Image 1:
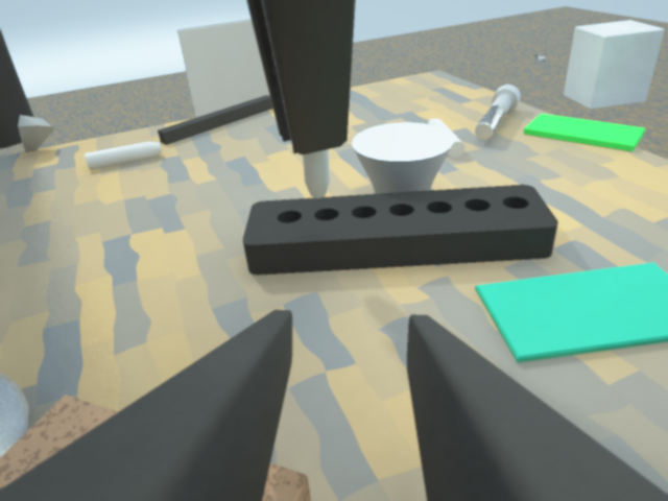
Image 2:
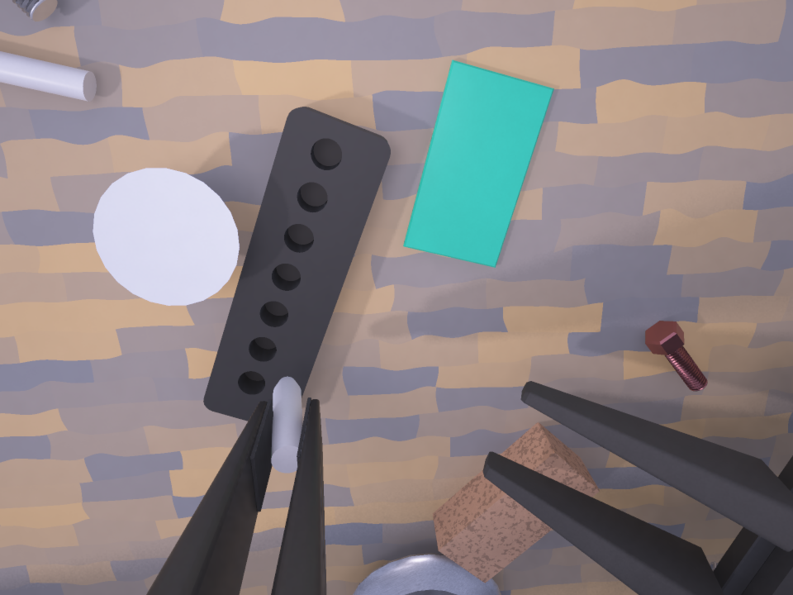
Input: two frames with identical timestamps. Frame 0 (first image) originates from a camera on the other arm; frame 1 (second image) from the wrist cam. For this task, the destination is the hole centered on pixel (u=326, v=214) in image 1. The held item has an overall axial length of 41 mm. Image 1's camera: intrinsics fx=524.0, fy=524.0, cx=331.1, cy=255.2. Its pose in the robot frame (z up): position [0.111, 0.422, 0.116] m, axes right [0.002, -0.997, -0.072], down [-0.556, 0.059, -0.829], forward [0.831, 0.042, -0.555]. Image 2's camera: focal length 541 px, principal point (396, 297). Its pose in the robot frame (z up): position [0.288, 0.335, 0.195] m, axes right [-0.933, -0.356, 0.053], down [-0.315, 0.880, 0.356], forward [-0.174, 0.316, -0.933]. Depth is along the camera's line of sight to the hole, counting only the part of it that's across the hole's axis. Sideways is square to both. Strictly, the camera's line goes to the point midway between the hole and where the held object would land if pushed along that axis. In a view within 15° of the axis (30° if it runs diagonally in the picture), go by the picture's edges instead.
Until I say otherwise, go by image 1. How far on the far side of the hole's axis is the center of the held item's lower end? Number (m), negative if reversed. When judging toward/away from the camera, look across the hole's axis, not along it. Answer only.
-0.0119
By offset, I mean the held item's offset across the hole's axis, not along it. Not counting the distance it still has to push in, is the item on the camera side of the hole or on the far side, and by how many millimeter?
On the camera side, 11.9 mm.
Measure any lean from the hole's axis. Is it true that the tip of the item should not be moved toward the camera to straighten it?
No
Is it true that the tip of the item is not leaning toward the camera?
Yes
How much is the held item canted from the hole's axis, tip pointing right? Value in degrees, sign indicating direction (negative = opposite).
-2
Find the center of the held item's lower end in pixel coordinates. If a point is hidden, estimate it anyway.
(318, 193)
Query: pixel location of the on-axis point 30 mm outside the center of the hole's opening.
(320, 142)
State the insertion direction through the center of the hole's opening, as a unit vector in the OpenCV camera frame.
[0.07, 0.83, 0.55]
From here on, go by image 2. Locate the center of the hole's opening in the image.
(262, 349)
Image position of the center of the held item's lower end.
(287, 384)
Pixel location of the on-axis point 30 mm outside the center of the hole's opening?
(245, 391)
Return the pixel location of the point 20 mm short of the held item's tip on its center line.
(287, 416)
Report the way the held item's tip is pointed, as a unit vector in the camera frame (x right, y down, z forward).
[-0.19, -0.36, 0.91]
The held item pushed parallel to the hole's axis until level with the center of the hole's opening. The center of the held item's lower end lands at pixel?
(292, 362)
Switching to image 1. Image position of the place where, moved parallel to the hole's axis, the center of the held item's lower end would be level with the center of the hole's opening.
(321, 230)
